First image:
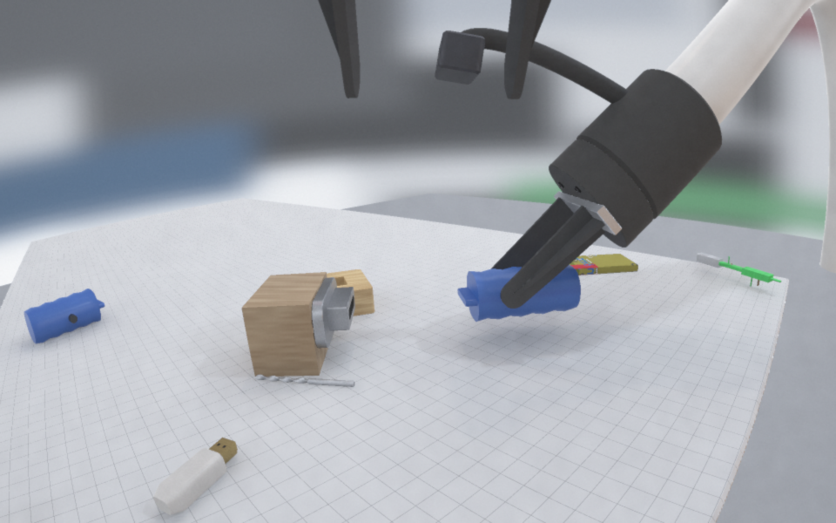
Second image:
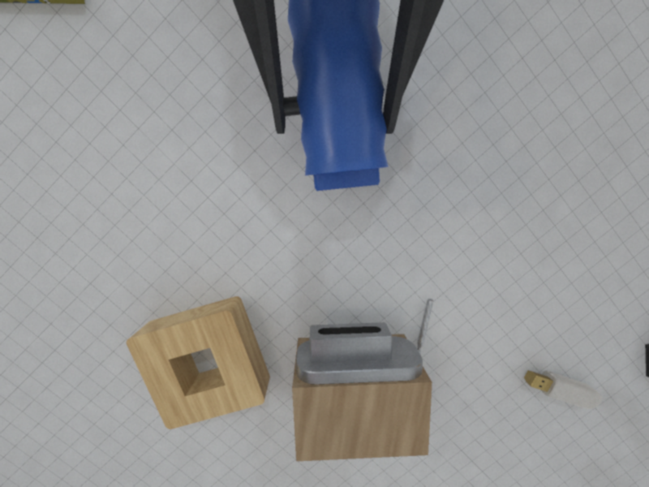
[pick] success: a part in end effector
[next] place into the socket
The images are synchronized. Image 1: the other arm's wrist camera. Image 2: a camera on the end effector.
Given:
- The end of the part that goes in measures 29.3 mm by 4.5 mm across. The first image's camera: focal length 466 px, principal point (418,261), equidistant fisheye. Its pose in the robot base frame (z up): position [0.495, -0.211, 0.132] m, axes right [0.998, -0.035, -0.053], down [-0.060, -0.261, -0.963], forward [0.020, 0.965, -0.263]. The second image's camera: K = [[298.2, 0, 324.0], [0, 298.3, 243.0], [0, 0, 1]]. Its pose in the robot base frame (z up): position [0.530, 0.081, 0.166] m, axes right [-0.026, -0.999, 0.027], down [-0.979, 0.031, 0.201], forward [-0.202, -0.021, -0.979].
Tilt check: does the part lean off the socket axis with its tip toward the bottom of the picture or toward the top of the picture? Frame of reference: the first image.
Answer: down

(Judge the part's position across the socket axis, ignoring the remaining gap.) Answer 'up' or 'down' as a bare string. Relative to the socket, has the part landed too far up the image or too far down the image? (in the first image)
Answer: up

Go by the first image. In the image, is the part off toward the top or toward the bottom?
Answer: Top

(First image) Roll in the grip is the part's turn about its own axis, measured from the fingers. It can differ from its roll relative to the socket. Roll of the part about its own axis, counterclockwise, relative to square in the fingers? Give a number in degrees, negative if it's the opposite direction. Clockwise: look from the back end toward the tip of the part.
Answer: 0

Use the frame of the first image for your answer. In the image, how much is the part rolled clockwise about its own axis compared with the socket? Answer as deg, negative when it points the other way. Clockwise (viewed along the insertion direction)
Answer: 2

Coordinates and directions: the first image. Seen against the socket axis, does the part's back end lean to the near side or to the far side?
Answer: far side

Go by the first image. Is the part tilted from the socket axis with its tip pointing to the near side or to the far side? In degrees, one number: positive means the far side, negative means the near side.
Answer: -4
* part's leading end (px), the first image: (461,297)
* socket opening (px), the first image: (351,307)
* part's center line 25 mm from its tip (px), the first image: (499,293)
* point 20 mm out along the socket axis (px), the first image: (382,305)
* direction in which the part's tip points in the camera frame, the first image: [-0.99, 0.09, -0.09]
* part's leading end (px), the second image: (347,187)
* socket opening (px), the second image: (349,330)
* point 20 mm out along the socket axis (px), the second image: (349,292)
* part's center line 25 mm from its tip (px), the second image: (342,128)
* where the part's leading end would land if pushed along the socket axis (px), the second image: (348,332)
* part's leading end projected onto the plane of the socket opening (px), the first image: (351,303)
